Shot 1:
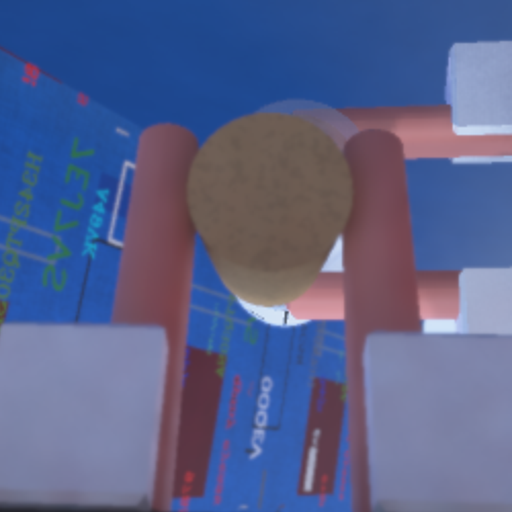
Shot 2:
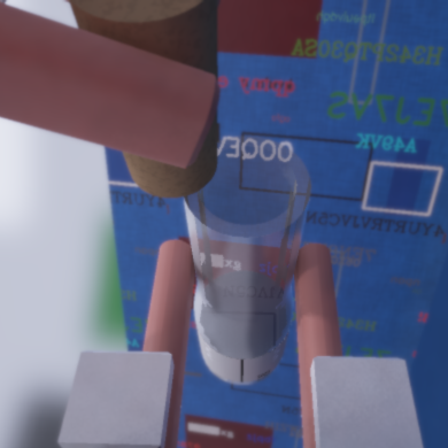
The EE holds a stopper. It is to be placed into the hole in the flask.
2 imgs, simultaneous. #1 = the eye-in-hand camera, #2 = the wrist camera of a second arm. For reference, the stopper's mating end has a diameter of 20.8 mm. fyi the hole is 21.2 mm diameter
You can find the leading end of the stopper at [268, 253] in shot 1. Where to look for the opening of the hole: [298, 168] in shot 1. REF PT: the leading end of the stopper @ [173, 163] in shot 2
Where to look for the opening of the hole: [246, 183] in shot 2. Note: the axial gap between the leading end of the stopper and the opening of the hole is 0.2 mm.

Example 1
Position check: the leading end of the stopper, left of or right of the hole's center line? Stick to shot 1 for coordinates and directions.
left
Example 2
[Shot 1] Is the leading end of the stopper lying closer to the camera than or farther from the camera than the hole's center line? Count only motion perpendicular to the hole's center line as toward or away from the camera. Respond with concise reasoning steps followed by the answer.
Shot 1: leading end at [268, 253], hole at [298, 168]
Shot 2: leading end at [173, 163], hole at [246, 183]
Let g be the gap along the axis, d the offset away from shot 1's camera, and s the offset to the right in shot 1
s ≈ -4.0 mm
In shot 1 it looks -15.6 mm out along the axis: 0.31 g + 0.95 d + 0.04 s = -15.6
In shot 2 it looks 4.0 mm out along the axis: 0.64 g - 0.05 d - 0.77 s = 4.0
Solving: g = 0.2 mm, d = -16.3 mm
So: closer
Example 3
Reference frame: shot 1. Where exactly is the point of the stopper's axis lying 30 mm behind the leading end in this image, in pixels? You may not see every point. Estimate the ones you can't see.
[269, 208]
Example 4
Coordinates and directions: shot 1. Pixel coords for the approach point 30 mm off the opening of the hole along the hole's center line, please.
[305, 106]
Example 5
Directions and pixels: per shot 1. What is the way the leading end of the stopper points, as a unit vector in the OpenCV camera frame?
[0.00, 0.31, 0.95]
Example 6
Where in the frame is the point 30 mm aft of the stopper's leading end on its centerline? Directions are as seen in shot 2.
[151, 36]
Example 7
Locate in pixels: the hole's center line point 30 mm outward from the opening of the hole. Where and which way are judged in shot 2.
[249, 60]
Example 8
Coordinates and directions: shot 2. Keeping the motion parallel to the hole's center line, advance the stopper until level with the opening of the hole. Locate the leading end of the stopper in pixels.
[173, 163]
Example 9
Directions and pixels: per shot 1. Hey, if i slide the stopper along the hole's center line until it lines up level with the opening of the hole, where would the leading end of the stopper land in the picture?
[268, 253]
